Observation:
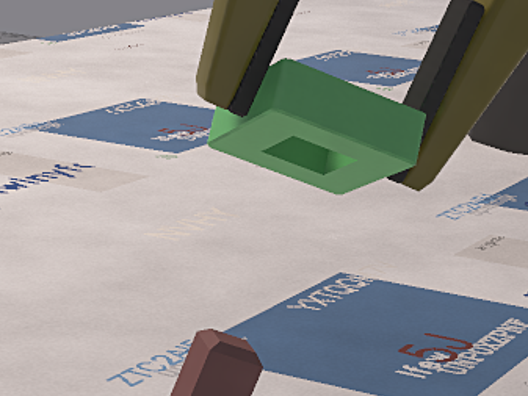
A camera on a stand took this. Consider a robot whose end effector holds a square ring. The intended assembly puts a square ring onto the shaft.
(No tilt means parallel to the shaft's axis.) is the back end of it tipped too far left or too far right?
left
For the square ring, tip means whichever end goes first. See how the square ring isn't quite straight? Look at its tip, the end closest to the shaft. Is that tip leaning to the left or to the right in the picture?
Right
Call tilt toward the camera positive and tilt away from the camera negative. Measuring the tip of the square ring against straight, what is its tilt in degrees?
+25°
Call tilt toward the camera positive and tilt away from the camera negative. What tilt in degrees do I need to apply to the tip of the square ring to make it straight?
-25°
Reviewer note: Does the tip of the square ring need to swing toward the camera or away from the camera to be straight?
The tip needs to swing 25° away from the camera.
